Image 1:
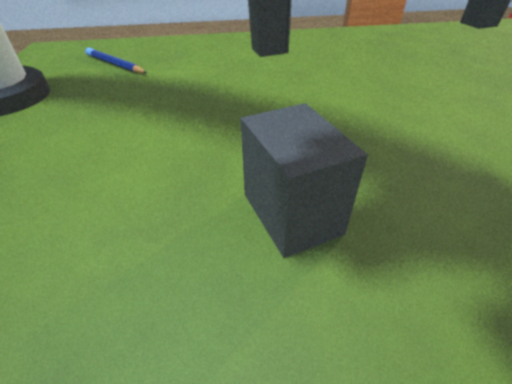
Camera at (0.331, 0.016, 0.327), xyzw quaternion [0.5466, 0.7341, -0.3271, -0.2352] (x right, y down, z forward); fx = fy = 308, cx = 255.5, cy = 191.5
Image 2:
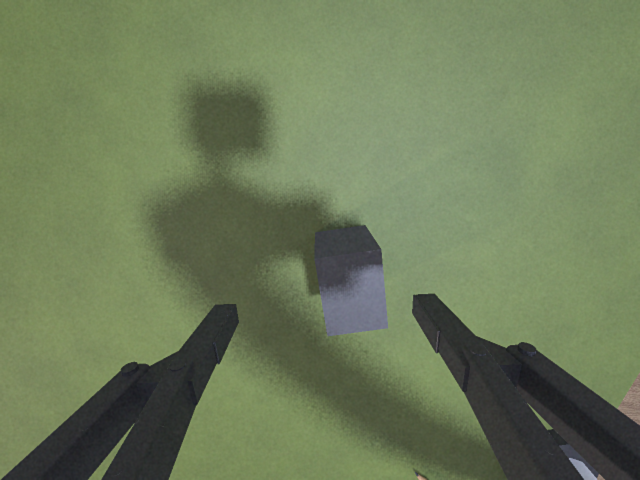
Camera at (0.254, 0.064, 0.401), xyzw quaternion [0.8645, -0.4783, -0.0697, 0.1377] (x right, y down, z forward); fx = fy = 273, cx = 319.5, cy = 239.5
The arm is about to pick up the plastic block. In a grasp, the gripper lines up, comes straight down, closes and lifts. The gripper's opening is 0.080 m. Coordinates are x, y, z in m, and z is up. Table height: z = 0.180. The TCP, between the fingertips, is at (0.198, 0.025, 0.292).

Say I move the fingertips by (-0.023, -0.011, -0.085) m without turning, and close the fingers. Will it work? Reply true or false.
false

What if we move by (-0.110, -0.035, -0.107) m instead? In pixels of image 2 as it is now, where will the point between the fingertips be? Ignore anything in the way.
(291, 349)

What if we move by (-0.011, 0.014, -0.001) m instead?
(285, 311)
